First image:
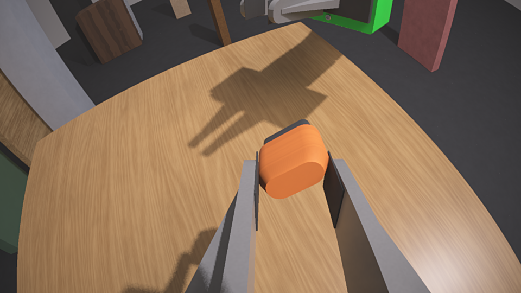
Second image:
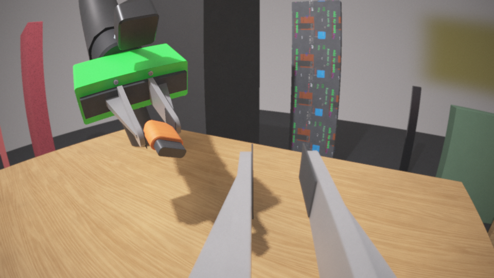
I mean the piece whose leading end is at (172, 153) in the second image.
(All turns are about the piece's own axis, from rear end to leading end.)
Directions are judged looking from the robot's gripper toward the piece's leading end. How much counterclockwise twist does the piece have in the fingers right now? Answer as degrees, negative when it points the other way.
31.1
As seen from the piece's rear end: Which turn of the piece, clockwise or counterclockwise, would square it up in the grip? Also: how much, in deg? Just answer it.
31.1 deg clockwise
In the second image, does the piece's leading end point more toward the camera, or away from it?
Toward
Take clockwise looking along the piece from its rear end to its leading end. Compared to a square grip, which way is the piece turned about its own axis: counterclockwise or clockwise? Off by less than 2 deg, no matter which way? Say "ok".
Counterclockwise
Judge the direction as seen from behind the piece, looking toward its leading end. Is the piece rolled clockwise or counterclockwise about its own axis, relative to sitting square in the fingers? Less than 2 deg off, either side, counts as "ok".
Counterclockwise
